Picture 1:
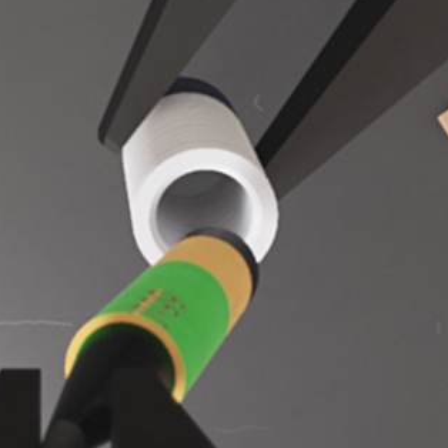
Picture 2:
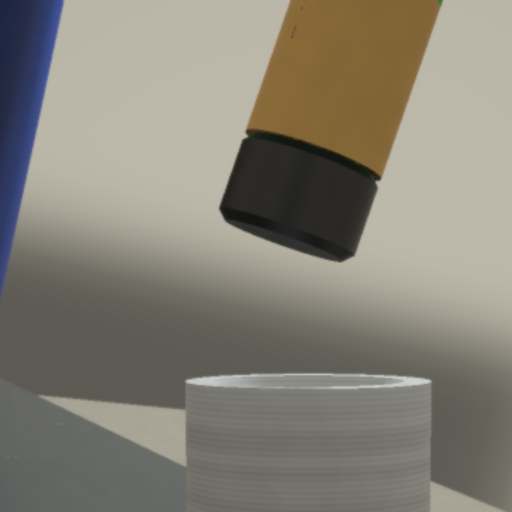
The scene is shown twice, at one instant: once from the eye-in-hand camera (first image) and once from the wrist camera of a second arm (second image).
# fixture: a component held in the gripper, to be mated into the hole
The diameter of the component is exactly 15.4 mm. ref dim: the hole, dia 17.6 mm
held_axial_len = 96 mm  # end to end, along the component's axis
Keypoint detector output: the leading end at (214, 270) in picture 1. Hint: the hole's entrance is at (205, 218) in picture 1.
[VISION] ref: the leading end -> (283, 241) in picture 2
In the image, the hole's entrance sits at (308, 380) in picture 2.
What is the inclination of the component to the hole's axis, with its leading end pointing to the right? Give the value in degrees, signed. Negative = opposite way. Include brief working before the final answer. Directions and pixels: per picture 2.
Leading end at (283, 241)
20 mm back along its center line: (344, 63)
If it were straight, that would be at (283, 51)
The difference has a component of 61.5 px to the right
At about 9.4 px/mm, that's 61.5 / 9.4 = 6.5 mm
Its back end leans asin(6.5 / 20) = 19° that way, so its leading end points to the left
Answer: -19
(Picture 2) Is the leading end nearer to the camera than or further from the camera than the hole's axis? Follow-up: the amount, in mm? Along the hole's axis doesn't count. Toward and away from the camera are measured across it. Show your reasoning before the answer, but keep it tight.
Picture 2: leading end at (283, 241), hole at (308, 380)
Picture 1: leading end at (214, 270), hole at (205, 218)
Let g be the gap along the axis, d the offset away from picture 2's camera, and s the offset to the right in picture 2
s ≈ -2.6 mm
In picture 2 it looks 14.9 mm out along the axis: 1.0 g + 0.06 d = 14.9
In picture 1 it looks -1.1 mm across the axis (right is positive): -0.81 d - 0.59 s = -1.1
Solving: g = 14.7 mm, d = 3.3 mm
Answer: further, 3.3 mm
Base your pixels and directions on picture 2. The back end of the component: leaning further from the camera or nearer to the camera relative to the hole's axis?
further
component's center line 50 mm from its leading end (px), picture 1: (145, 349)
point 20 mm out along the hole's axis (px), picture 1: (217, 259)
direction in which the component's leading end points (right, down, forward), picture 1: [0.27, -0.09, 0.96]
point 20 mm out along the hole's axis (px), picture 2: (308, 188)
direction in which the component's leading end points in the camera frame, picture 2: [-0.33, 0.95, 0.01]
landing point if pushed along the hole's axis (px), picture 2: (283, 378)
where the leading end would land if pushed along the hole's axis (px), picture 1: (205, 240)
